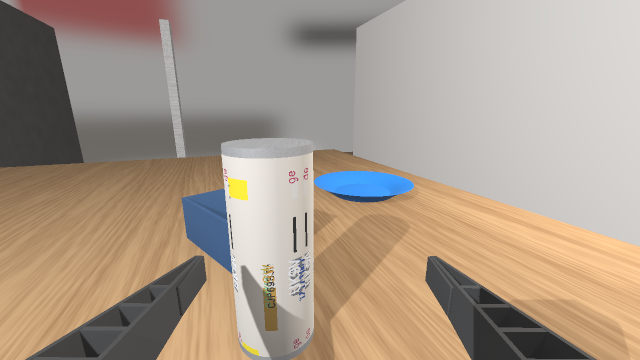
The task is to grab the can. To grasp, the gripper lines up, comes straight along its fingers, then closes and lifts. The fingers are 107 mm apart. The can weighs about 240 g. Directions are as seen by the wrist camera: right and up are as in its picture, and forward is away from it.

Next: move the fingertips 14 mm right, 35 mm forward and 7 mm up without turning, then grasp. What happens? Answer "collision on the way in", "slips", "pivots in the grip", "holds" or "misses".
collision on the way in

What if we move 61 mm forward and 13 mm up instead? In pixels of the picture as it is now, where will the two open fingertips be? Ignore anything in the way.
(241, 221) and (392, 222)

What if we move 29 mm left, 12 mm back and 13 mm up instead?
(128, 248) and (371, 248)

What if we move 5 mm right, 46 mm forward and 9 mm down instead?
(243, 259) and (406, 259)

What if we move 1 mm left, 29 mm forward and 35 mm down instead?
(225, 311) and (405, 311)
